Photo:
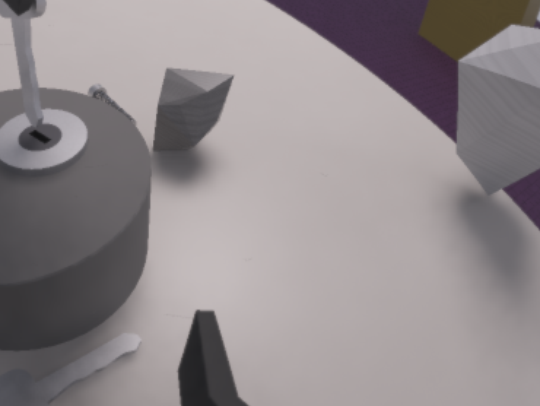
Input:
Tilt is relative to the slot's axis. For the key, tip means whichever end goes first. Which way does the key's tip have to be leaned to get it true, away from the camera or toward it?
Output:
Away
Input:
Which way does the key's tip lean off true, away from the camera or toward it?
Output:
Toward
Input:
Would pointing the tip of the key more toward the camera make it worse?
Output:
Yes
